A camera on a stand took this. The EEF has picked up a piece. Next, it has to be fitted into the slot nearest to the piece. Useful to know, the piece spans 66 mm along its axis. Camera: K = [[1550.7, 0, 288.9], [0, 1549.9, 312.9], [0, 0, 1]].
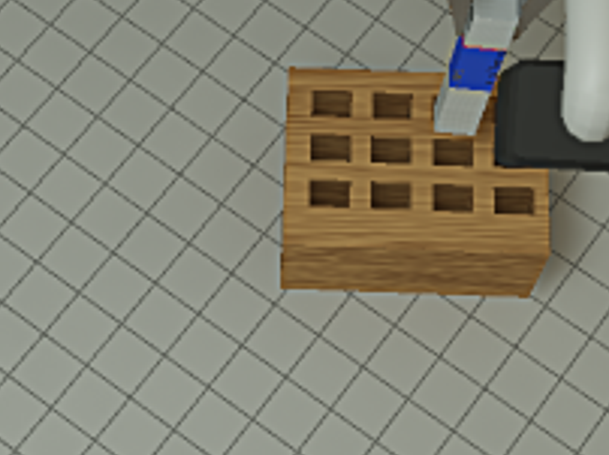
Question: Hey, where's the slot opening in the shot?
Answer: [452, 152]
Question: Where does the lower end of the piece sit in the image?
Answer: [453, 121]
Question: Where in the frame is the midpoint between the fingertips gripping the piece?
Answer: [486, 34]
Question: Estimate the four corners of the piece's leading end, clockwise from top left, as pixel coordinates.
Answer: [434, 108], [473, 112], [473, 135], [434, 131]
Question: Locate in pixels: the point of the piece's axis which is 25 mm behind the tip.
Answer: [468, 80]
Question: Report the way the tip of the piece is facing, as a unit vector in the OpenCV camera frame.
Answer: [-0.12, 0.47, 0.88]
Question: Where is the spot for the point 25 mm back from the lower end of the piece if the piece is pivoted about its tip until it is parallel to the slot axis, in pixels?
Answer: [462, 89]
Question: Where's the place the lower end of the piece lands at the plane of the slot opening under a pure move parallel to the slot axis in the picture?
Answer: [444, 154]
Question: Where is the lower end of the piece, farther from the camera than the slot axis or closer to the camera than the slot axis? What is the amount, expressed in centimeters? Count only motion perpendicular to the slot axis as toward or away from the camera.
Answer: 0.17 cm closer
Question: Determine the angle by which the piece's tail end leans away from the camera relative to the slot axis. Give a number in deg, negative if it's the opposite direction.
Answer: 10
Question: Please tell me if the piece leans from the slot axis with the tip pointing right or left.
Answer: left
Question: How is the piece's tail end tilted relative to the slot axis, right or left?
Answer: right
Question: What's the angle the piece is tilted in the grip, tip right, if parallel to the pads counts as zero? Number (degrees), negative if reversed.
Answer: -5
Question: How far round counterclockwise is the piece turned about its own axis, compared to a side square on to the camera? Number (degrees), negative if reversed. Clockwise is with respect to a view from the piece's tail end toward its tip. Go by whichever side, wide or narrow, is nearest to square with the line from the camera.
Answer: 17
